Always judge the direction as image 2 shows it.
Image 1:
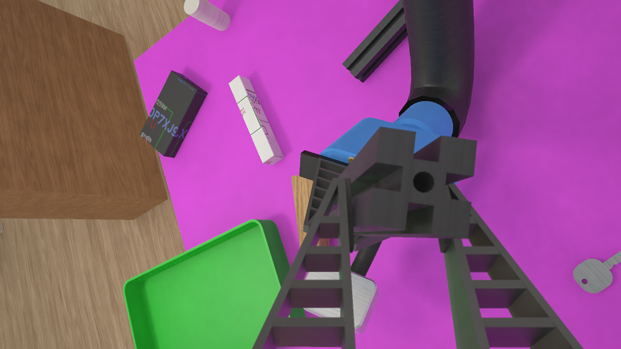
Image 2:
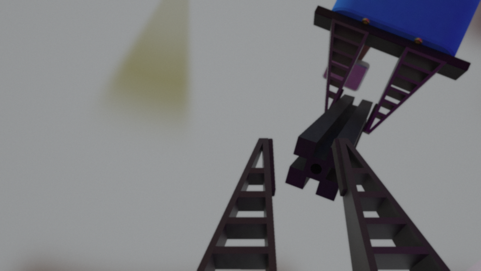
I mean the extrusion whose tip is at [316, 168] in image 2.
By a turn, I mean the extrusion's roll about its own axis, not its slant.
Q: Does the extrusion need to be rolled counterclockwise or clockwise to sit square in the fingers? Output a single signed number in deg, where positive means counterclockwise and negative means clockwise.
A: -8
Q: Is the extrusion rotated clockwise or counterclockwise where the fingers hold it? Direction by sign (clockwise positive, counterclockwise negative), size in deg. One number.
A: -8
